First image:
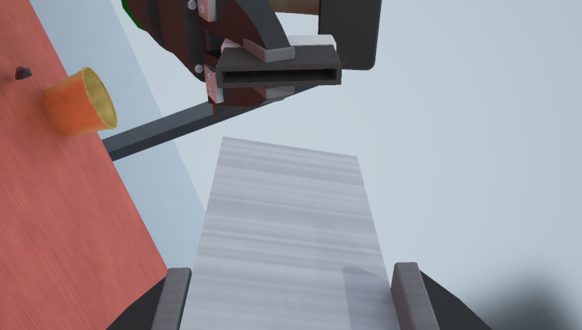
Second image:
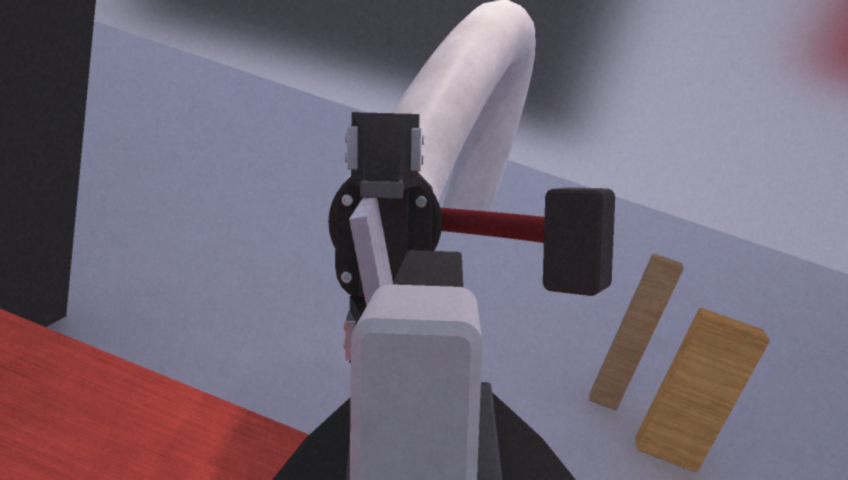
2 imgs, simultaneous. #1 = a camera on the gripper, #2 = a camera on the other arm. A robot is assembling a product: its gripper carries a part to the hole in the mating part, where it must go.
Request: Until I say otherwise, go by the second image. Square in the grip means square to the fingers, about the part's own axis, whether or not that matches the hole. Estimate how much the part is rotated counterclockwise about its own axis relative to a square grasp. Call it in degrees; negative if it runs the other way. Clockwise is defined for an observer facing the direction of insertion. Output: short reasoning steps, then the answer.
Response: Across its tip, its midline runs from [368, 316] to [385, 313]
Square in the fingers, that would run from [368, 314] to [385, 315]
So it's rolled about 12° clockwise
So: -12
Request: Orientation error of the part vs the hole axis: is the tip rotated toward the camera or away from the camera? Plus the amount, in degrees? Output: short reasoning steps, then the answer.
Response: Tip at [376, 315]
50 mm back along its center line: [381, 274]
If it were straight, that would be at [396, 273]
The difference has a component of 5.2 px away from the camera
At about 3.09 px/mm, that's 5.2 / 3.09 = 1.7 mm
Its rear end leans asin(1.7 / 50) = 2° that way, so its tip points toward the camera
So: Toward, 2°
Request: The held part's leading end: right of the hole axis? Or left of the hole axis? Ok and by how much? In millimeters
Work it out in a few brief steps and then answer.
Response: Tip at [376, 315], hole at [430, 399]
Gap along the axis ≈ 41.0 mm
Pushed straight in, it lands at [347, 377]
Its miss has a component of 85.8 px left
Scale that way ≈ 5.75 px/mm
Offset = 85.8 / 5.75 = 14.9 mm
So: Left, 14.9 mm
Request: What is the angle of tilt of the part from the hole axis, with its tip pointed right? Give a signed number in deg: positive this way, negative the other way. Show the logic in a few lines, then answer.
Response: Tip at [376, 315]
50 mm back along its center line: [381, 274]
If it were straight, that would be at [396, 273]
The difference has a component of 14.8 px left
At about 3.16 px/mm, that's 14.8 / 3.16 = 4.7 mm
Its rear end leans asin(4.7 / 50) = 5° that way, so its tip points right
So: 5
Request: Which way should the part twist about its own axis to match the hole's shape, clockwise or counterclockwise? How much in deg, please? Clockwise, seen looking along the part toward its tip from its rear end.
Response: Counterclockwise, 12°
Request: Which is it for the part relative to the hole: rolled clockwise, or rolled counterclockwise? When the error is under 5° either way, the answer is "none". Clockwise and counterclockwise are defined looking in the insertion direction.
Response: Clockwise
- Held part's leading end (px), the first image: [290, 151]
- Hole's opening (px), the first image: [278, 75]
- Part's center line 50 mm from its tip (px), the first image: [292, 256]
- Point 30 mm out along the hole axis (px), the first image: [278, 101]
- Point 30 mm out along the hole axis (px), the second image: [436, 345]
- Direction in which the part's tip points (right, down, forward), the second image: [0.05, 0.14, -0.99]
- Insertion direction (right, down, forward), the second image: [-0.05, 0.15, -0.99]
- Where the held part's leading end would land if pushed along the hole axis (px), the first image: [288, 108]
